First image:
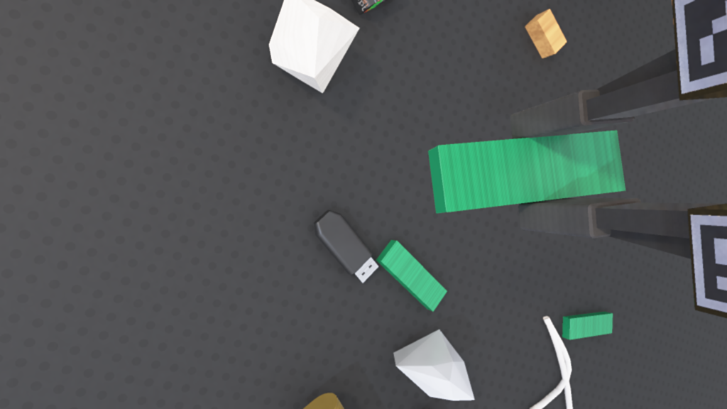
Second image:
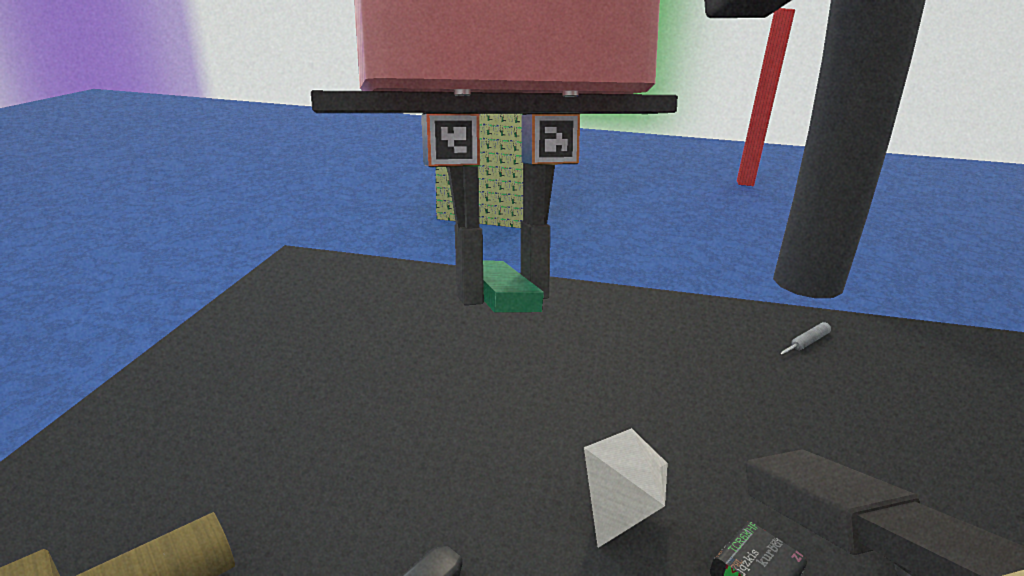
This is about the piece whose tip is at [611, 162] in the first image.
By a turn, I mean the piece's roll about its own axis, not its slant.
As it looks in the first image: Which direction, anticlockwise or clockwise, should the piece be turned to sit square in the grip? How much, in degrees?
clockwise, 4°

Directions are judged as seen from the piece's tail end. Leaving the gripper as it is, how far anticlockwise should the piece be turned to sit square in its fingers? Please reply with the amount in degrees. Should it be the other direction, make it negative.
-4

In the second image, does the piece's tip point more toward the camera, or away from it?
toward

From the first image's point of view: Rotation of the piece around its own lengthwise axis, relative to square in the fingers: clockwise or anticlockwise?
anticlockwise

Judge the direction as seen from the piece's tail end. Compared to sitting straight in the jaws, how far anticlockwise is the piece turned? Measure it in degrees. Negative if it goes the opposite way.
4
